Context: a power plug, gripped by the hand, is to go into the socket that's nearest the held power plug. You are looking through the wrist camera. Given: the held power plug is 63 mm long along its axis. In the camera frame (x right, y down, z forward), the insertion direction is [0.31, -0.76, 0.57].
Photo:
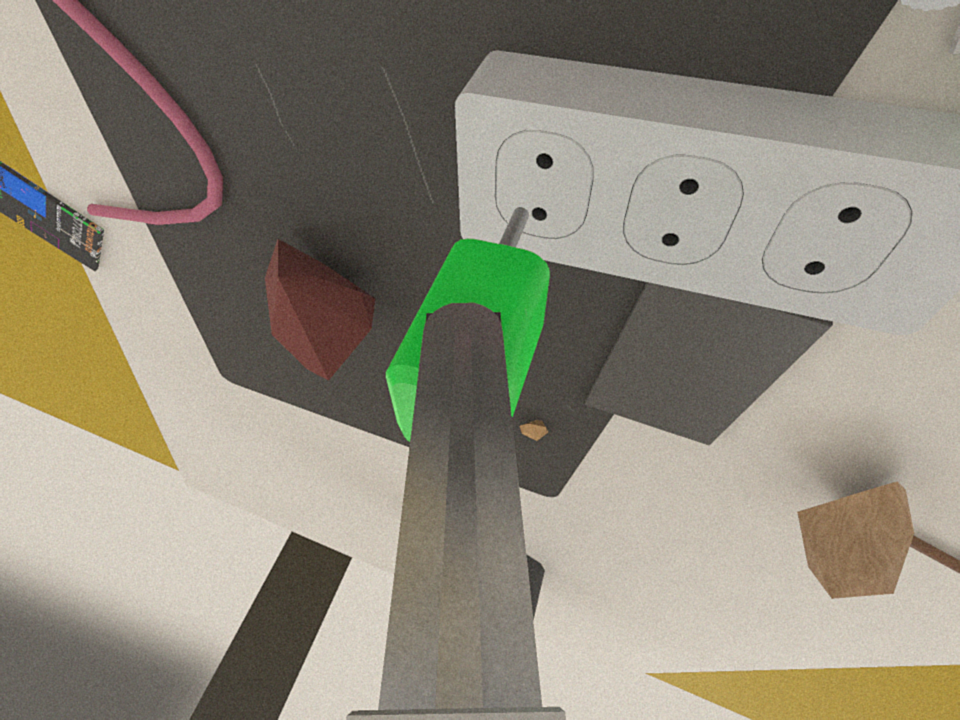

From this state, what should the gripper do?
It's lined up and straight, so slide it straight in.
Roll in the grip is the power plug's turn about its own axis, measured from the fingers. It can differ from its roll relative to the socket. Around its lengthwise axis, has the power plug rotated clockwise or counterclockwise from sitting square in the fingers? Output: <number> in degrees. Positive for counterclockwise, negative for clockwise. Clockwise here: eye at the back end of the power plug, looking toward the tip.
0
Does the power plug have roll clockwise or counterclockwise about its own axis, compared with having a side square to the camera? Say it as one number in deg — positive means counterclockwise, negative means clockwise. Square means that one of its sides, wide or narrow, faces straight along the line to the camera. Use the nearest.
15
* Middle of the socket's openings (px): (541, 188)
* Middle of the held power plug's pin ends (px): (520, 240)
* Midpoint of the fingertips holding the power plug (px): (465, 361)
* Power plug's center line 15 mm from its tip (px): (505, 275)
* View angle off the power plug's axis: 42°
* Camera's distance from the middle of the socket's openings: 17.5 cm
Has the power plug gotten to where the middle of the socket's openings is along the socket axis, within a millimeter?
No
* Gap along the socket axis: 0.0253 m
